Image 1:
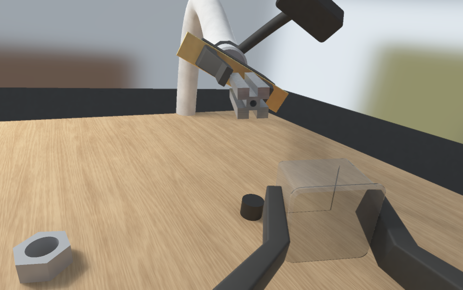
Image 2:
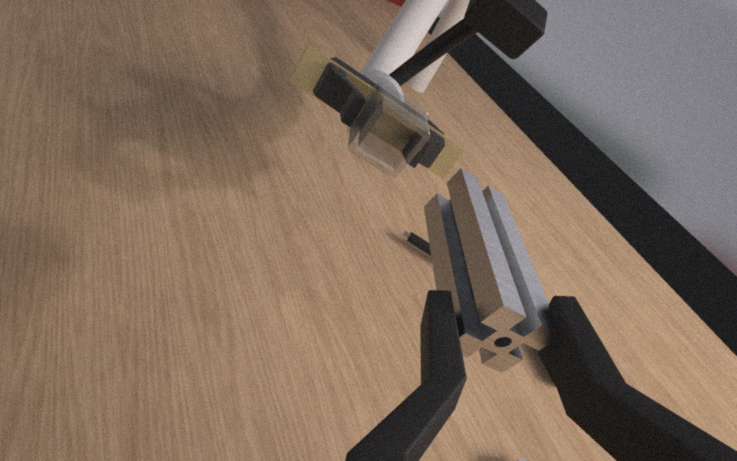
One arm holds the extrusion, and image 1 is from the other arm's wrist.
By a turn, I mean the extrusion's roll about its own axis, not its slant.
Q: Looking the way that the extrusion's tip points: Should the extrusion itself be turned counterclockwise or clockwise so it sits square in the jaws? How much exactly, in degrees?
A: counterclockwise, 31 degrees
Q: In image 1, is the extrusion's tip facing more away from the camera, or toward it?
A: toward
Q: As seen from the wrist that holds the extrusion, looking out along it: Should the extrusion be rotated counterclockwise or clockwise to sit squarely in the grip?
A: counterclockwise
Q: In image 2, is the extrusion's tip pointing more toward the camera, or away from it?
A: away
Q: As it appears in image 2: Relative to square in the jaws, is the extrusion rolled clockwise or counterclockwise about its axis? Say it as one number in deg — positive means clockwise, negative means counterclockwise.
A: 31
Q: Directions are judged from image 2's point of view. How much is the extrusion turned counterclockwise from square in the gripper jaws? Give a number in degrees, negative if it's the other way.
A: -31
